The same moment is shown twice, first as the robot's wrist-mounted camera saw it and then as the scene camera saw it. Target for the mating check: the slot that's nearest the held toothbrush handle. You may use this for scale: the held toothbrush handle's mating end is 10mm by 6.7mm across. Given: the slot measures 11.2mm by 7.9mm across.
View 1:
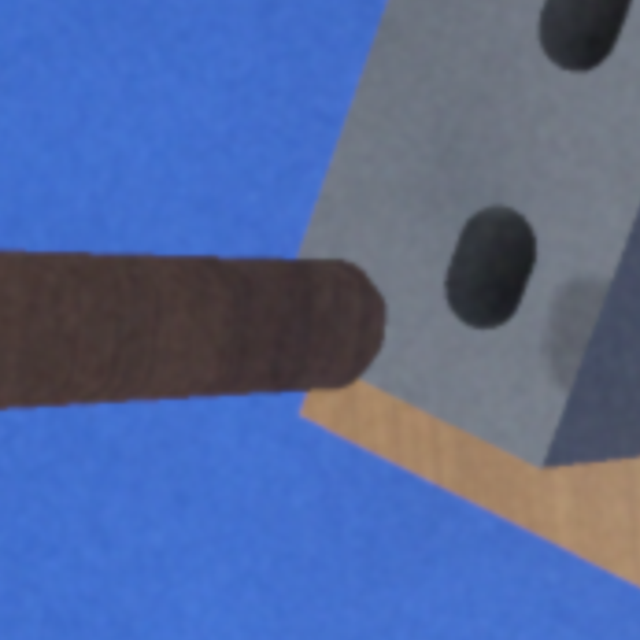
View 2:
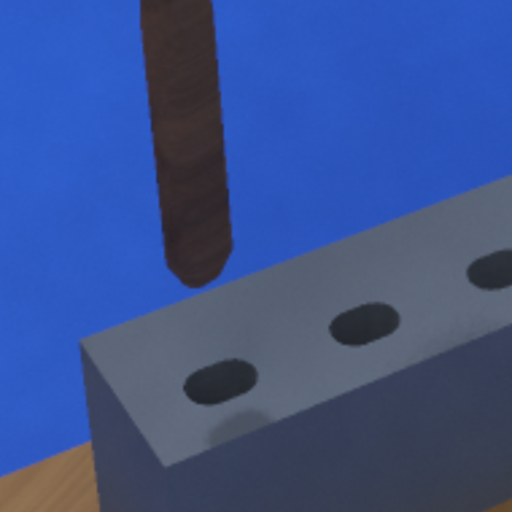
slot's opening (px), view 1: (490, 267)
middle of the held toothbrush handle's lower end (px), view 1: (363, 324)
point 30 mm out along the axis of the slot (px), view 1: (307, 259)
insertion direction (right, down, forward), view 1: [0.41, -0.01, 0.91]
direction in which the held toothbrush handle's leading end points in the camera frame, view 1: [0.41, -0.02, 0.91]
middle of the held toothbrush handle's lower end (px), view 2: (201, 275)
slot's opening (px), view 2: (221, 381)
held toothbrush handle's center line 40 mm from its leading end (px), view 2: (179, 45)
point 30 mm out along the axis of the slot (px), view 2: (209, 227)
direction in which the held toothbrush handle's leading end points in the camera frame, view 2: [-0.02, 0.80, 0.60]
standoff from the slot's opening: 26.1 mm
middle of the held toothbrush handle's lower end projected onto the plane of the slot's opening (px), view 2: (212, 409)
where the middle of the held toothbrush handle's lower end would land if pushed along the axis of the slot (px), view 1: (517, 324)
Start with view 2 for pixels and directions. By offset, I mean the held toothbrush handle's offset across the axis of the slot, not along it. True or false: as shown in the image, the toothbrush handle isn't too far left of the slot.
False
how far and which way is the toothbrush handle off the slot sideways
1.6 mm left
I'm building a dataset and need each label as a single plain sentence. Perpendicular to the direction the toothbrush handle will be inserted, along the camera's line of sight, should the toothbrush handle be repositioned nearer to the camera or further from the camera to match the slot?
It should be repositioned further from the camera.
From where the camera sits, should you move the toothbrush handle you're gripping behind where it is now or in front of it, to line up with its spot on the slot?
Behind
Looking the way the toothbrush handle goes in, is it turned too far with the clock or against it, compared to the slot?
Against it
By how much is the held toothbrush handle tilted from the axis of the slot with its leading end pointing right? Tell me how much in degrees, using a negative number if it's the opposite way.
0.6
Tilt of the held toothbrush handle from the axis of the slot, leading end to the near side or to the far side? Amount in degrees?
far side, 0.2°
